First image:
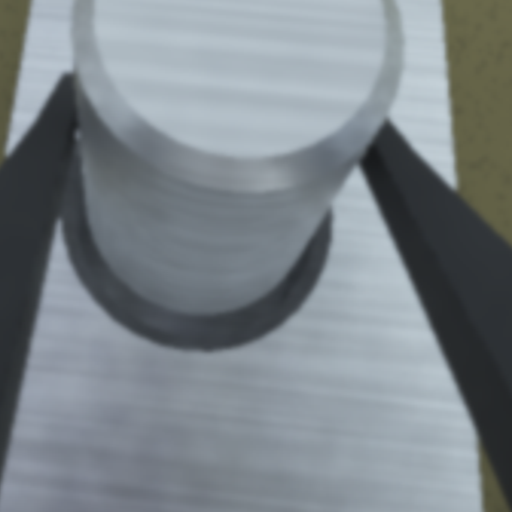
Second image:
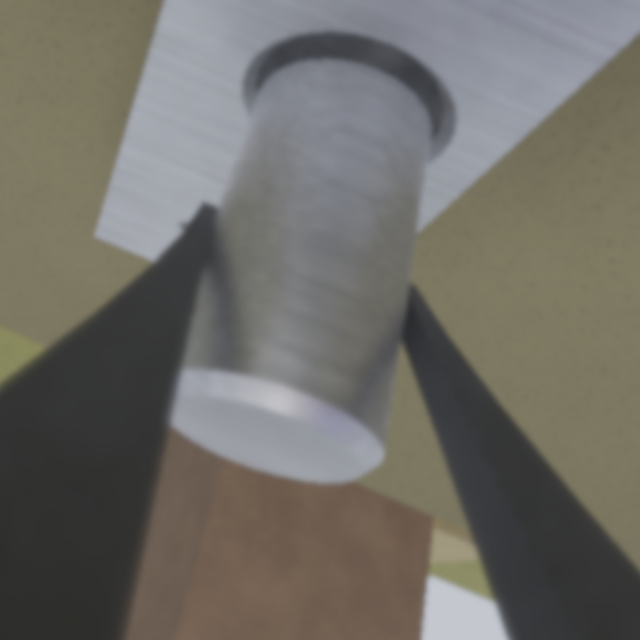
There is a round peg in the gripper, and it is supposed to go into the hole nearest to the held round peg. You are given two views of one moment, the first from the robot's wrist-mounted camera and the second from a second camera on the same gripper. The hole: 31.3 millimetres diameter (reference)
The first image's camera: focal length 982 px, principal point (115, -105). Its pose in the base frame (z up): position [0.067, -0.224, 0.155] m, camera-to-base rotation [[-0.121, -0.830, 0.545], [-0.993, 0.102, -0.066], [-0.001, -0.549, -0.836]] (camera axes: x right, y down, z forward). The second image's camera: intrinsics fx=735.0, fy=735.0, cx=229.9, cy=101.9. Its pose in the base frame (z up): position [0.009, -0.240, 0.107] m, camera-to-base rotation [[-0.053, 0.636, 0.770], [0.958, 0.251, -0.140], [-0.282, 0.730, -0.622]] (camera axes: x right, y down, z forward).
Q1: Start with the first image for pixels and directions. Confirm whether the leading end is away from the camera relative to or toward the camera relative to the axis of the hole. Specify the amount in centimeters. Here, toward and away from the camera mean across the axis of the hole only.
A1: Away, 0.04 cm

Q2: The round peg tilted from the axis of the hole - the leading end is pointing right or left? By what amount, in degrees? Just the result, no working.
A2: 0°
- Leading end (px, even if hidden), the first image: (196, 199)
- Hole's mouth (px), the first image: (195, 202)
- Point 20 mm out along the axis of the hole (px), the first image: (207, 150)
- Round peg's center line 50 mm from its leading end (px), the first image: (235, 29)
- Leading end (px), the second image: (343, 113)
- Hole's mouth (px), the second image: (345, 111)
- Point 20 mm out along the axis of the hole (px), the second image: (319, 211)
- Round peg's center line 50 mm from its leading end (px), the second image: (267, 416)
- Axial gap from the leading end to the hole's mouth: 0.01 cm
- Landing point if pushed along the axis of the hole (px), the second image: (343, 112)
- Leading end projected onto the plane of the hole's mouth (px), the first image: (196, 199)

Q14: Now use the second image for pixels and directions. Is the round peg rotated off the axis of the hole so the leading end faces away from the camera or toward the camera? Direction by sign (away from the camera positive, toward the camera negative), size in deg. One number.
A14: 0
